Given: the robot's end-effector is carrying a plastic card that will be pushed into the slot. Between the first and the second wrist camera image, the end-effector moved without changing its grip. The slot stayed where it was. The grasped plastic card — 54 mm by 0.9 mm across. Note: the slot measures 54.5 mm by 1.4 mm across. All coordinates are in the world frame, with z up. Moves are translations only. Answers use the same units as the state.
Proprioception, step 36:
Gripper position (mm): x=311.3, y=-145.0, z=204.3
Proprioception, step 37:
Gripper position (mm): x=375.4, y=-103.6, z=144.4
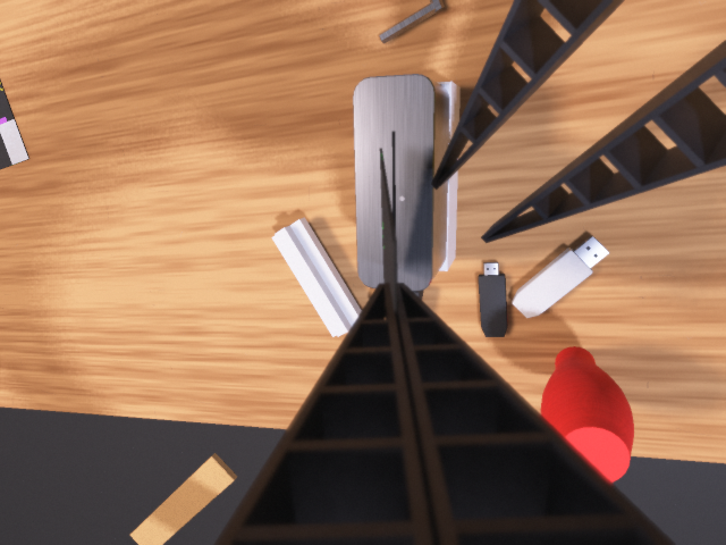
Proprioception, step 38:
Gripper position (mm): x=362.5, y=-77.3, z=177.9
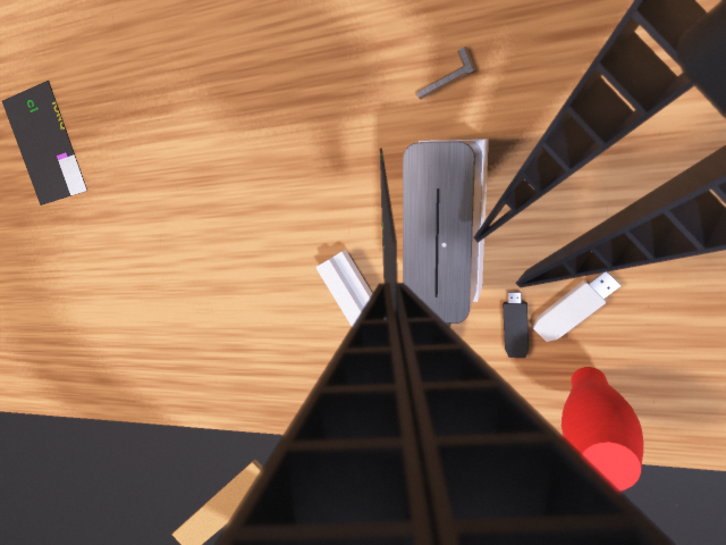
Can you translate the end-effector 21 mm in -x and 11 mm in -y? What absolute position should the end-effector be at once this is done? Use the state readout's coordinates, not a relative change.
x=341.5, y=-88.3, z=177.9

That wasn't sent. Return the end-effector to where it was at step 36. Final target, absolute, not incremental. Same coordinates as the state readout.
x=311.3, y=-145.0, z=204.3
